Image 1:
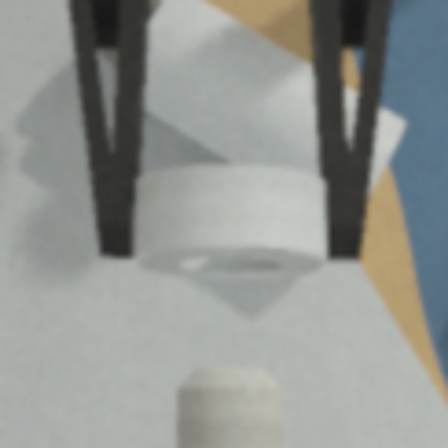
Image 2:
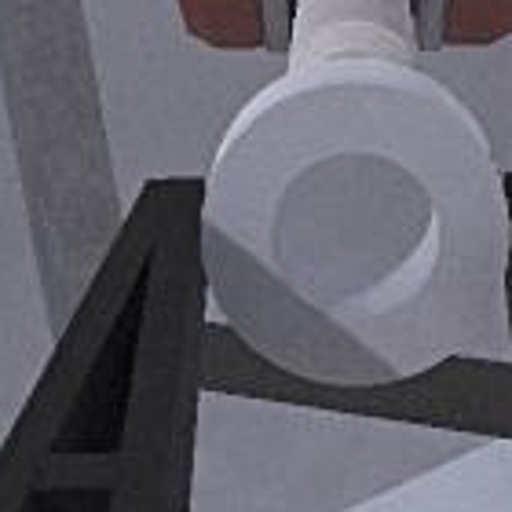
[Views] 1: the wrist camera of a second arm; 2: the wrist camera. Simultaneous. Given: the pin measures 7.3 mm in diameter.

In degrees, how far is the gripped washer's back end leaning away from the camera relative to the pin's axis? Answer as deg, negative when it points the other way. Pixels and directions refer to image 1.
0.0
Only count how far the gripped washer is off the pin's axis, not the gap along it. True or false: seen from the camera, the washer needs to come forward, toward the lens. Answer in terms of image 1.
True
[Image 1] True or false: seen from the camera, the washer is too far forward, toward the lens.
False
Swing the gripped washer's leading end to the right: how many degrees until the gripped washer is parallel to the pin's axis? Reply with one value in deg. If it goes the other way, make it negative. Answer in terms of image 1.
-0.1
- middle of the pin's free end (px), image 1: (229, 370)
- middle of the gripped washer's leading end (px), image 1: (230, 265)
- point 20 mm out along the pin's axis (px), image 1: (229, 82)
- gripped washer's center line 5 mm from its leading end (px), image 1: (229, 195)
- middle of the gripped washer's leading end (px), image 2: (354, 200)
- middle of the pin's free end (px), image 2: (354, 93)
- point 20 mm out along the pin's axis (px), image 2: (354, 196)
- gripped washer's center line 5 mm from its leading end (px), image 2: (355, 229)
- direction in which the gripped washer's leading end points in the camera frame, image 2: [0.00, -0.07, 1.00]
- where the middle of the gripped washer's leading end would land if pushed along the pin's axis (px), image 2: (354, 162)
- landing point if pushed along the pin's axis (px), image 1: (230, 374)
